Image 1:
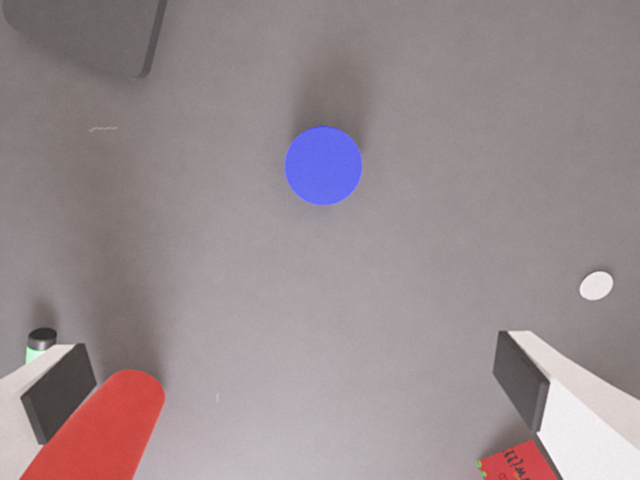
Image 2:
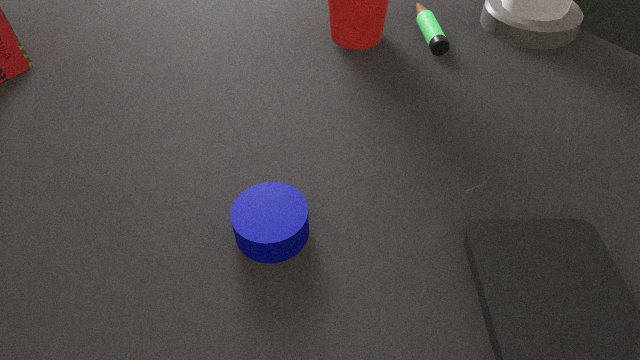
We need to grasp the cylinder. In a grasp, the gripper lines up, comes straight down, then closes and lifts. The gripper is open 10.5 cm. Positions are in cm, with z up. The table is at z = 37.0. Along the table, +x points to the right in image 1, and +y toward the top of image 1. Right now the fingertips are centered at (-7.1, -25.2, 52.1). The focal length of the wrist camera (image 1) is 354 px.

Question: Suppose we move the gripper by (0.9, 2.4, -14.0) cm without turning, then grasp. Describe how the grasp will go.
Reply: It's held firmly, and lifts cleanly.
